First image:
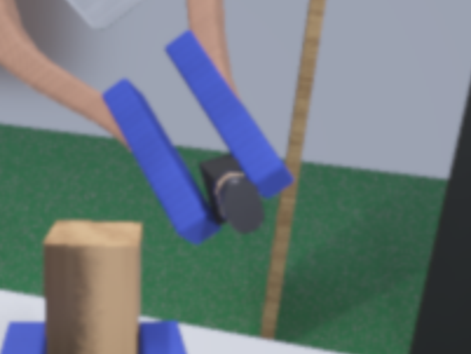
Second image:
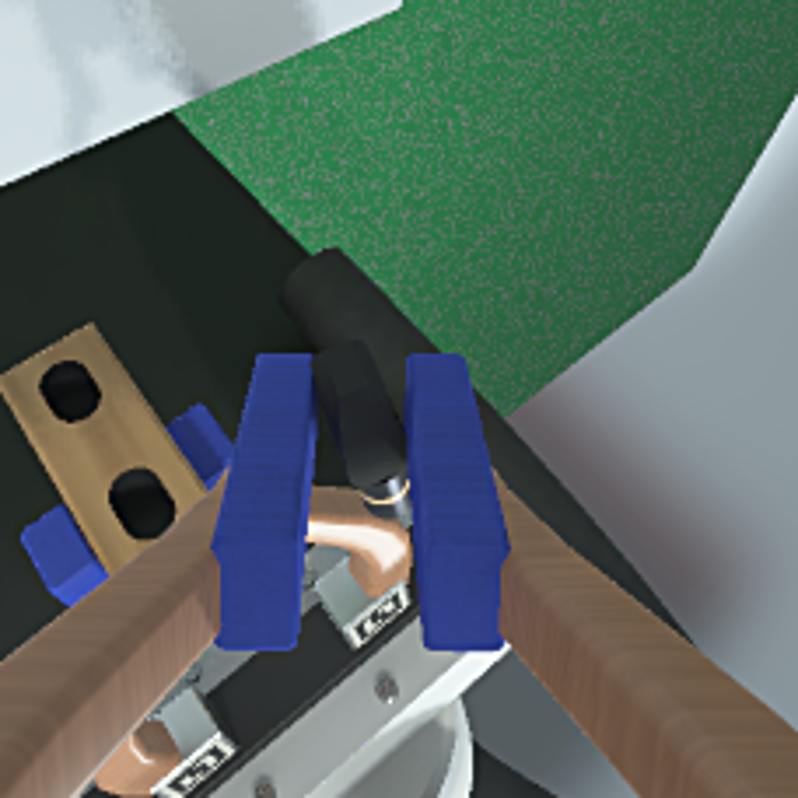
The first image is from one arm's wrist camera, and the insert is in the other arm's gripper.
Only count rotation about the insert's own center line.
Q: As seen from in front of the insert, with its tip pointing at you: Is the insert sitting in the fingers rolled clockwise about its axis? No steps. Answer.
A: Yes
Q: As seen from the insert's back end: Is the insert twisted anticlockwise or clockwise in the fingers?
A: Anticlockwise
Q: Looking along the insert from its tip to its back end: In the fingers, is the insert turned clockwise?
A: Yes
